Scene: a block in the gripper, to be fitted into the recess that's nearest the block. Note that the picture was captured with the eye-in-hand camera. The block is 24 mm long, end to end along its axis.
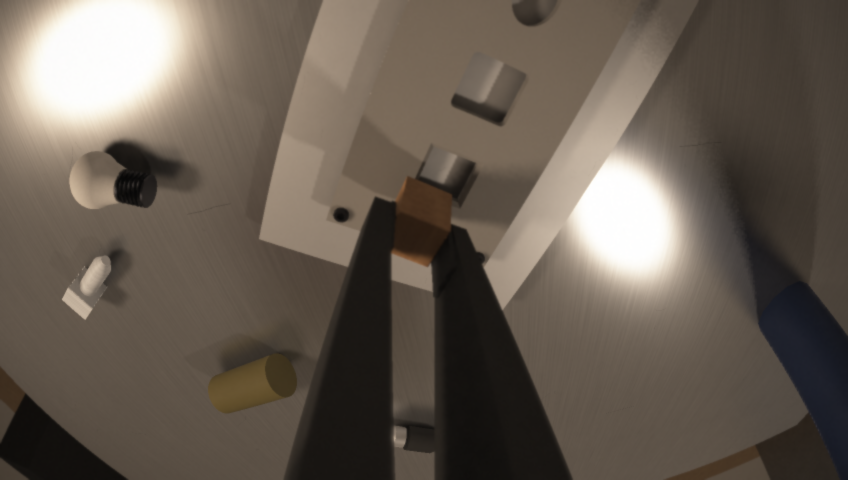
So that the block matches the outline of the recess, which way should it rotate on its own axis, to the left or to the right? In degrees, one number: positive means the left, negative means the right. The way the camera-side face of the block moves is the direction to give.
+1
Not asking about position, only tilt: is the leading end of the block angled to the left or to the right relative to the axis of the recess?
right
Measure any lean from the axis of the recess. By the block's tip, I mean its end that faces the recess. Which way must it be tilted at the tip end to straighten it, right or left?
left
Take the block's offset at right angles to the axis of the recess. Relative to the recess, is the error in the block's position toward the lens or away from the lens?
Away from the lens
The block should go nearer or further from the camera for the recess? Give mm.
Nearer, 5.9 mm.
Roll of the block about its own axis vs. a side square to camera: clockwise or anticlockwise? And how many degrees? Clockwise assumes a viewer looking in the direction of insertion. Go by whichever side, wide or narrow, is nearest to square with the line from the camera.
16° clockwise
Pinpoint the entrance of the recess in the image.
[446, 177]
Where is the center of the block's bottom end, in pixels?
[420, 203]
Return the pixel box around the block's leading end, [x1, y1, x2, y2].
[389, 175, 452, 229]
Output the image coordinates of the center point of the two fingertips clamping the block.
[414, 226]
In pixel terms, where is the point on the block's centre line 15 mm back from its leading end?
[416, 225]
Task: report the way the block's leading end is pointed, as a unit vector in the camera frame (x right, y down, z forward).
[0.07, -0.62, 0.78]
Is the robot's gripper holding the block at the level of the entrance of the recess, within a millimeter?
no
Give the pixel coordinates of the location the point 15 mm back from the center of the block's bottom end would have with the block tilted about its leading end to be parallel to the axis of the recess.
[420, 224]
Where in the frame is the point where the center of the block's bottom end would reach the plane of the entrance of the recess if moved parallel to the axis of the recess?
[419, 192]
